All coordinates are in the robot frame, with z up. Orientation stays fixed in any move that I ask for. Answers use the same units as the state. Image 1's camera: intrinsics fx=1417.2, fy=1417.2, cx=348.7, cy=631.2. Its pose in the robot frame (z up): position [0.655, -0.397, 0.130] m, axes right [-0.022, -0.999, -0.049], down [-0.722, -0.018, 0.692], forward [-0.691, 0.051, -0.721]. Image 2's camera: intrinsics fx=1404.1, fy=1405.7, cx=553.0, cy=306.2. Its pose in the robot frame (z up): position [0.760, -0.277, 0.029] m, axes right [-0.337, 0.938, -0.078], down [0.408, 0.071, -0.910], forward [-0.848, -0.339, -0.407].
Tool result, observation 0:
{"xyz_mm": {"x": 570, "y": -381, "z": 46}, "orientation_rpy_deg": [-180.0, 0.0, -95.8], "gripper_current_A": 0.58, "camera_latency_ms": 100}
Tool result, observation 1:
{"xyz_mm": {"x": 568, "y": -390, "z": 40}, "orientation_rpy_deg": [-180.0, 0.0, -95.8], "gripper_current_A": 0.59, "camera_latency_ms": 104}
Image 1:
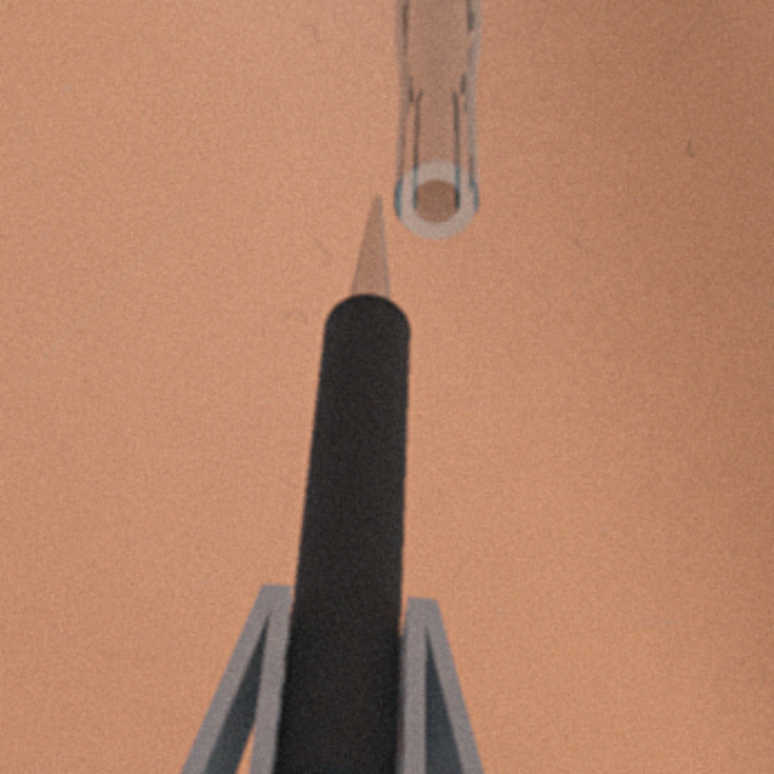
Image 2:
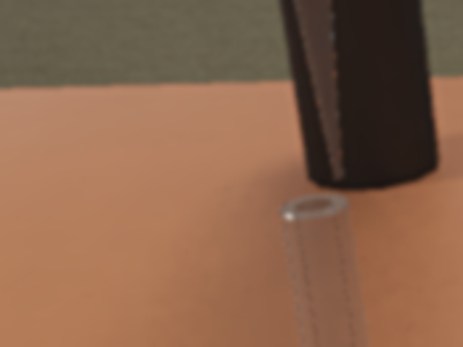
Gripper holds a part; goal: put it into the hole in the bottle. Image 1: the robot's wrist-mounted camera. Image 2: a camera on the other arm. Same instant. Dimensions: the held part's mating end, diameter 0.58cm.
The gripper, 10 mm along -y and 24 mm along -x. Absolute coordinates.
{"x": 544, "y": -400, "z": 40}
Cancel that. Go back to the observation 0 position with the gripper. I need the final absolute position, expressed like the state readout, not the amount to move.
{"x": 570, "y": -381, "z": 46}
